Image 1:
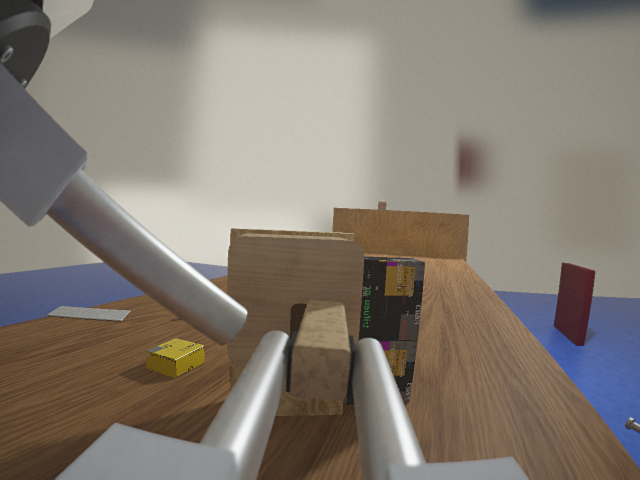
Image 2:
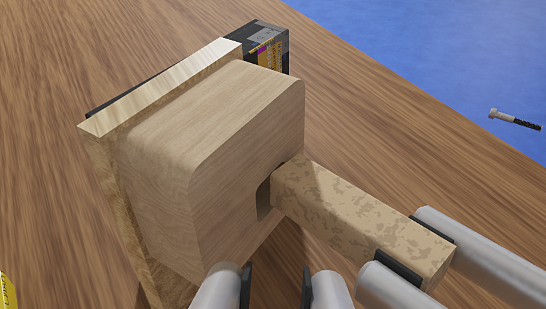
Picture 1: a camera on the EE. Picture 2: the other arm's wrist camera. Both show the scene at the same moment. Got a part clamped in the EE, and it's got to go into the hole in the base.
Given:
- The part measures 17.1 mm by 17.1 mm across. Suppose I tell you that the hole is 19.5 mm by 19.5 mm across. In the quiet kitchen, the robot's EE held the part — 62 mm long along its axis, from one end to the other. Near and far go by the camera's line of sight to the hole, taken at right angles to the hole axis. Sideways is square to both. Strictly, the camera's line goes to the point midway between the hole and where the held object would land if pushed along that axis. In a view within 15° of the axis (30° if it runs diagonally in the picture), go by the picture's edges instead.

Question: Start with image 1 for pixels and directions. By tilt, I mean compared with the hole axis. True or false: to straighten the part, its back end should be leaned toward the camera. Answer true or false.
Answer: false
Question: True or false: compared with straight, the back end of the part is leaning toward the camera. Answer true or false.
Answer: true
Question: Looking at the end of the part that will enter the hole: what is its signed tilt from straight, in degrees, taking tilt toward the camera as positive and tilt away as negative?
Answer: -5°
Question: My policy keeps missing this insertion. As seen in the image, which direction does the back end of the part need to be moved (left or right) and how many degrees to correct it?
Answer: Right, 9 degrees
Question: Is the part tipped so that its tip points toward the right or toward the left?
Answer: Its tip points toward the right.
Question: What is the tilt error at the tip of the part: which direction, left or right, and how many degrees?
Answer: Right, 9°
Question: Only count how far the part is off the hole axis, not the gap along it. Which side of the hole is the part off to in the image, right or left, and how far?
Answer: Right, 7 mm
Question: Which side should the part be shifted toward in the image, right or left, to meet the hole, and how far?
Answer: Left, 7 mm
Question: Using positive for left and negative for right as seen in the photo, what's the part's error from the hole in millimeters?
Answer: -7 mm
